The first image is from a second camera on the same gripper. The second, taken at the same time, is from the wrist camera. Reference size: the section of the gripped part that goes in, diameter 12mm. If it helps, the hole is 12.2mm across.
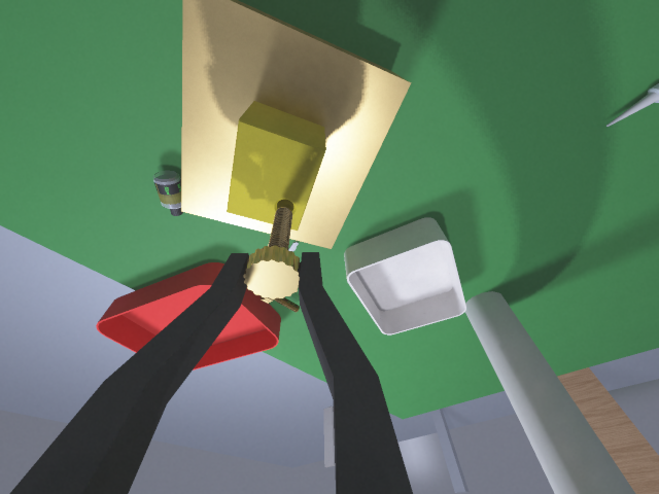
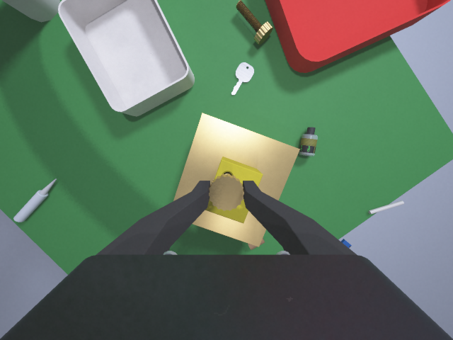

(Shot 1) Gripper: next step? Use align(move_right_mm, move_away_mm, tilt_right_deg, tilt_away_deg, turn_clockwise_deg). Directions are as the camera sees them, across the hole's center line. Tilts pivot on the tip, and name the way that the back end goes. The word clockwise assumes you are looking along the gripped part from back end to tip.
align(0.0, 0.0, 0, 0, 0)
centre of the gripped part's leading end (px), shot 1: (284, 213)
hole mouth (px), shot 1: (285, 207)
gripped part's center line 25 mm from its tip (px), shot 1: (280, 236)
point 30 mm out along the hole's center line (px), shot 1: (280, 233)
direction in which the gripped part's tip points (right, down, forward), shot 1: [-0.04, -0.64, 0.76]
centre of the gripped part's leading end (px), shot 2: (227, 178)
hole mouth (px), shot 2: (227, 177)
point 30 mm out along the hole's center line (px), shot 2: (227, 182)
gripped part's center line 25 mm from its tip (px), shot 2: (227, 183)
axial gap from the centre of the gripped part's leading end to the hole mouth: 7.8 mm
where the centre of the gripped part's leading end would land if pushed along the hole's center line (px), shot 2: (227, 177)
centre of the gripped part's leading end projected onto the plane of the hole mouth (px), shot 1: (285, 207)
